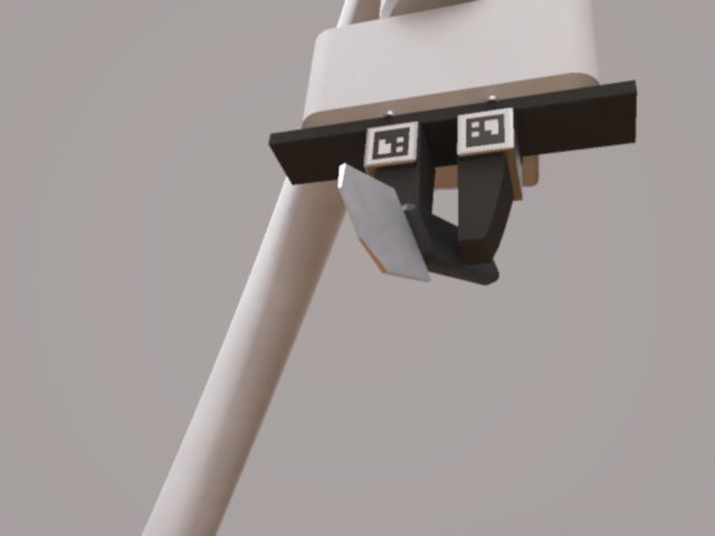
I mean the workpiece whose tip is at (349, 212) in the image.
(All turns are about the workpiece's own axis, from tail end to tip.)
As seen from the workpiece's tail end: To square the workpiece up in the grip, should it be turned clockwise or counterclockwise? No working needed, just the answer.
Counterclockwise
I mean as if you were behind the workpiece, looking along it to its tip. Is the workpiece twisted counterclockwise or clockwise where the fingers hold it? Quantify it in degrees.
Clockwise, 19°
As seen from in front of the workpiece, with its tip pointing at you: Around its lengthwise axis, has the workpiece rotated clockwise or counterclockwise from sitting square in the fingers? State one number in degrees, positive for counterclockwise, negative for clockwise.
+19
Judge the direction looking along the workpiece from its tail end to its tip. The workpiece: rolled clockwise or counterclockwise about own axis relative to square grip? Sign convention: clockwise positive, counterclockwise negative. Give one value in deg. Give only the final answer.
+19
